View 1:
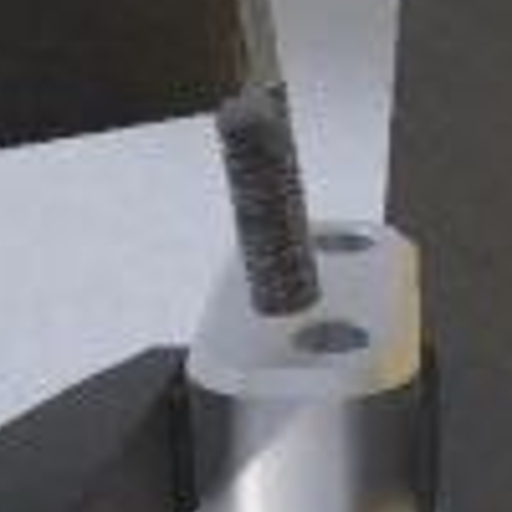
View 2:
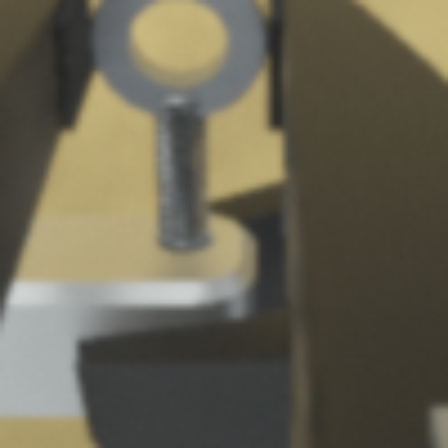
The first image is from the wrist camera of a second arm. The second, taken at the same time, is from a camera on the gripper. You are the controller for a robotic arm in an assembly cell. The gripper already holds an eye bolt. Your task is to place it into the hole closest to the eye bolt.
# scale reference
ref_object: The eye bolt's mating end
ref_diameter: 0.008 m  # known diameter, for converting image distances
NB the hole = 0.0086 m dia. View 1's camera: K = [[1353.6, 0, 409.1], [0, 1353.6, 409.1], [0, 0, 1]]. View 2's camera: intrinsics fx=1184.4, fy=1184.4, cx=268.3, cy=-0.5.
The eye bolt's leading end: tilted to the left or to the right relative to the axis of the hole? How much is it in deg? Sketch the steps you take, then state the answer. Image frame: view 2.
Leading end at (183, 230)
30 mm back along its center line: (179, 51)
If it were straight, that would be at (178, 40)
The difference has a component of 0.9 px to the right
At about 7.12 px/mm, that's 0.9 / 7.12 = 0.1 mm
Its back end leans asin(0.1 / 30) = 0° that way
Answer: 0 degrees
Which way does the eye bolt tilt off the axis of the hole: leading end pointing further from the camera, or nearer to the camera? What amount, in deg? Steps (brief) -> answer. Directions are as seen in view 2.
If it were straight, the eye bolt would be seen about 62° from end-on
It's seen about 55° from end-on
Its back end leans 62 - 55 = 7° nearer to the camera, so its leading end points further from the camera
Answer: 7 degrees further
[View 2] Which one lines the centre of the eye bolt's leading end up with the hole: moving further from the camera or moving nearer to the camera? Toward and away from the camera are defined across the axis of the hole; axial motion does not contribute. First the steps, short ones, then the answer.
View 2: leading end at (183, 230), hole at (185, 237)
View 1: leading end at (287, 304), hole at (330, 333)
Let g be the gap along the axis, d the offset away from view 2's camera, and s the offset to the right in view 2
s ≈ -0.2 mm
In view 2 it looks 1.0 mm out along the axis: 0.88 g + 0.47 d = 1.0
In view 1 it looks -4.5 mm across the axis (right is positive): 1.0 d + 0.01 s = -4.5
Solving: g = 3.5 mm, d = -4.5 mm
Answer: Further
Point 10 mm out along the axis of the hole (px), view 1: (327, 246)
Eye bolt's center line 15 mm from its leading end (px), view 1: (262, 170)
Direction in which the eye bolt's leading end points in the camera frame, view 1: [0.13, 0.87, 0.47]
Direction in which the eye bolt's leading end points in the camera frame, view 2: [-0.01, 0.91, 0.41]
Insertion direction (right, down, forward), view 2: [0.00, 0.96, 0.29]
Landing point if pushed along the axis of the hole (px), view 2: (183, 251)
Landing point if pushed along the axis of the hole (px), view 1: (288, 334)
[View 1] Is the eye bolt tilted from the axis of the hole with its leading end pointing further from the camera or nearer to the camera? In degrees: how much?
0 degrees
